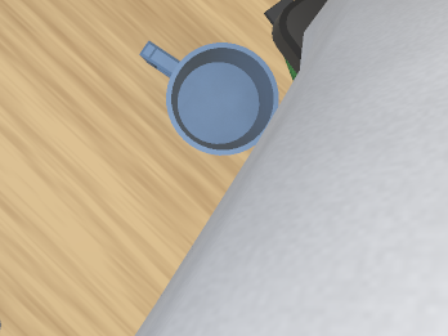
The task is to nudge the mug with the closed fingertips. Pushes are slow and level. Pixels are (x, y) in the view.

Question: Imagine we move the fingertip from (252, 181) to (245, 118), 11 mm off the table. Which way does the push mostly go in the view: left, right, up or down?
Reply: up

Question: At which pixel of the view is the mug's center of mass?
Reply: (213, 96)

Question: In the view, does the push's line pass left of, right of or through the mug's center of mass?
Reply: Right of it

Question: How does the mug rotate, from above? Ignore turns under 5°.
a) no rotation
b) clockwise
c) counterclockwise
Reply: c
